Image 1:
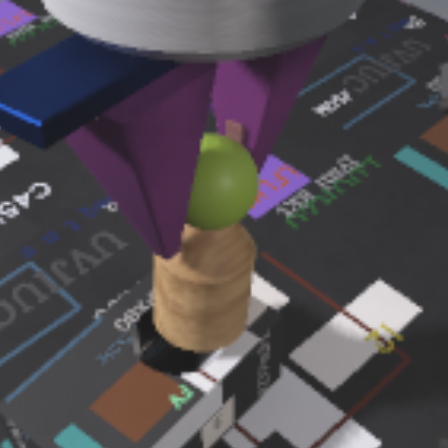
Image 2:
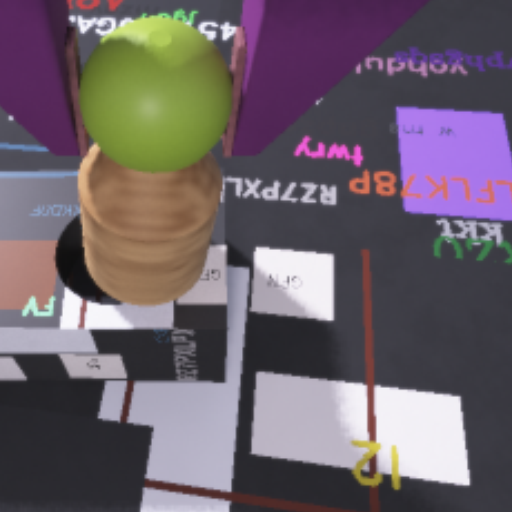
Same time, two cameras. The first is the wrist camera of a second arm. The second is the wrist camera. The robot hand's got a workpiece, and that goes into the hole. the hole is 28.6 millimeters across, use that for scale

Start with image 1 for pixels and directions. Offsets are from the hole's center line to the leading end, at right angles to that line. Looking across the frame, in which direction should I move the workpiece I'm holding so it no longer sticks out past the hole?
To the left.
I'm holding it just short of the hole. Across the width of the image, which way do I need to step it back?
To the left.
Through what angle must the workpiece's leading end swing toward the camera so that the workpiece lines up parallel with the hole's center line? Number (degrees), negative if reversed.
-4
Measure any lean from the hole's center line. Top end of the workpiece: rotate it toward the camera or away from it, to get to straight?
Toward
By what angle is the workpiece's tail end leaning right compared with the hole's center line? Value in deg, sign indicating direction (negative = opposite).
6
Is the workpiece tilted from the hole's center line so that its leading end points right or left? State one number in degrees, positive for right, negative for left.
-6
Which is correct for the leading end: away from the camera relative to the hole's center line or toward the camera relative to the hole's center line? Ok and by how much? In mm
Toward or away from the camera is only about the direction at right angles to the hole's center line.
4.1 mm away
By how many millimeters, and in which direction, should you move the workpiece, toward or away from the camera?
4.1 mm toward the camera
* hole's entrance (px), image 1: (178, 335)
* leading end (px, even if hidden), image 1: (200, 317)
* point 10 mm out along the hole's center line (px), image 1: (176, 314)
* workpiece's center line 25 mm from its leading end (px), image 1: (204, 256)
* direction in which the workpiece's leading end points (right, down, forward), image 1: [-0.04, 0.72, 0.69]
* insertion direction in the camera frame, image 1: [0.05, 0.67, 0.74]
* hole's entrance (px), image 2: (114, 250)
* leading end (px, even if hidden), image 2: (145, 251)
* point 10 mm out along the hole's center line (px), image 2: (109, 227)
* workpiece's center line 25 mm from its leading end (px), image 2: (149, 188)
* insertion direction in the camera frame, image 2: [0.07, 0.58, 0.81]
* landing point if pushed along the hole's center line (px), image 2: (146, 257)
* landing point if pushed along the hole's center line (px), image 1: (200, 323)
